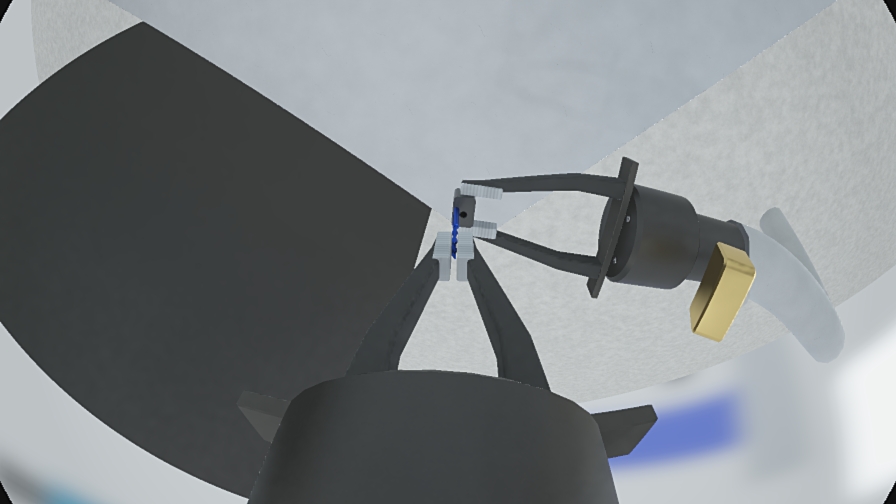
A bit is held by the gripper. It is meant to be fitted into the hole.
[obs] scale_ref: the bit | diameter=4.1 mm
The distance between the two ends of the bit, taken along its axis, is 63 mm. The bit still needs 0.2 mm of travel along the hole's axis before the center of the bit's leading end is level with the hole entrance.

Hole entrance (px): (463, 214)
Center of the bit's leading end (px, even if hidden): (456, 209)
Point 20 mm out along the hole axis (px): (463, 225)
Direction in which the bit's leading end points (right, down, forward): [0.04, -0.51, 0.86]
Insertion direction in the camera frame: [0.05, -0.47, 0.88]
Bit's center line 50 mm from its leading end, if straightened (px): (454, 240)
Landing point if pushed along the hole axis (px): (456, 209)
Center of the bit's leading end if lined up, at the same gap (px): (463, 214)
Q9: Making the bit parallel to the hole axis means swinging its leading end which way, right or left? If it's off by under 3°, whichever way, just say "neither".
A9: neither
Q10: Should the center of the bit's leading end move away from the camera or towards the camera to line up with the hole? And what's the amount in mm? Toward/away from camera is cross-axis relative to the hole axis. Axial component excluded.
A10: Away, 3.9 mm
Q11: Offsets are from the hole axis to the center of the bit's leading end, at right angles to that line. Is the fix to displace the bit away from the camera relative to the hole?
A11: Yes
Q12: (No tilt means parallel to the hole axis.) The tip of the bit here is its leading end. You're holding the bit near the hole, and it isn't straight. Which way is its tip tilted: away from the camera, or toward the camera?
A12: toward
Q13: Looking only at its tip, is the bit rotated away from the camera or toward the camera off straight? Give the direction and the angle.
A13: Toward the camera, 3°
